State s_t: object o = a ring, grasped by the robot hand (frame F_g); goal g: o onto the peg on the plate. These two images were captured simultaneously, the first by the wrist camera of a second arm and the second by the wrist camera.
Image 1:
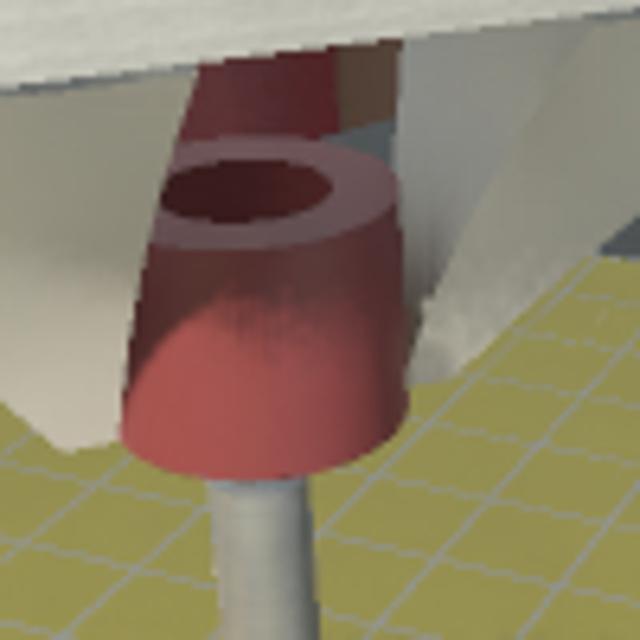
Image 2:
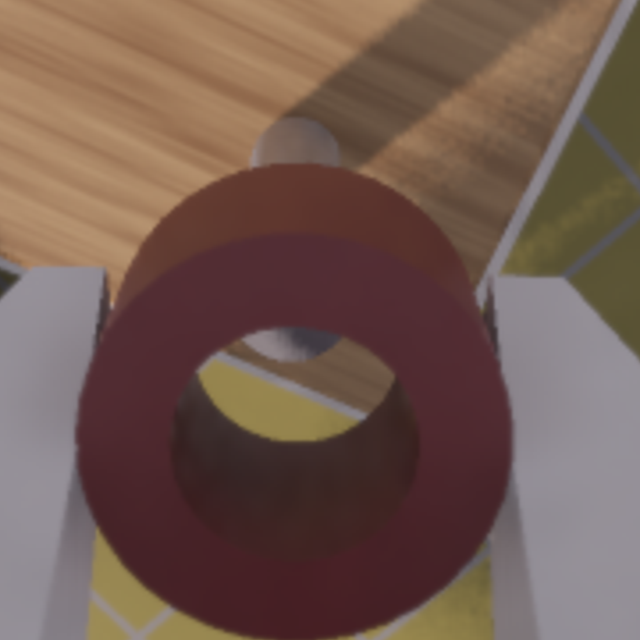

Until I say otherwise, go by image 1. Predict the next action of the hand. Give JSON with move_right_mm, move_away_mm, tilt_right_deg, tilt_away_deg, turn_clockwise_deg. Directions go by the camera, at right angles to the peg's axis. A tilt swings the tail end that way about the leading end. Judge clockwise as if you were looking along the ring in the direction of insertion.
{"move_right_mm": -0.7, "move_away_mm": 1.0, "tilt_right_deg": 0, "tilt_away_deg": 0, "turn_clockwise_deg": 0}

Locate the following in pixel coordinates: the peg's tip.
(257, 471)

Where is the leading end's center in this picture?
(261, 412)

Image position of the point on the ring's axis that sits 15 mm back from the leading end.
(247, 244)

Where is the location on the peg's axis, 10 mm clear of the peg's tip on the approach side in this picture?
(248, 366)

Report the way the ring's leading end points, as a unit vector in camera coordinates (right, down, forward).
[0.00, 0.84, 0.55]

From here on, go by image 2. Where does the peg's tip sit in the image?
(291, 301)

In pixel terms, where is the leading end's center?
(297, 343)

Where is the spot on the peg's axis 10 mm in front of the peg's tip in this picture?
(290, 344)

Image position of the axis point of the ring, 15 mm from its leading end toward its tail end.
(295, 419)

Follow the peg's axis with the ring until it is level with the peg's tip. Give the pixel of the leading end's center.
(297, 318)

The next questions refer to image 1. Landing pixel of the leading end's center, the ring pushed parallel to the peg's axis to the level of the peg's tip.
(266, 476)

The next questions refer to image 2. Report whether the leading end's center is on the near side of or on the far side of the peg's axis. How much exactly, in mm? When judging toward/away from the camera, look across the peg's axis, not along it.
Far side, 1.2 mm

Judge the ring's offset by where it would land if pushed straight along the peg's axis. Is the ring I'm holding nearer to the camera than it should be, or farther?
It's farther than it should be.
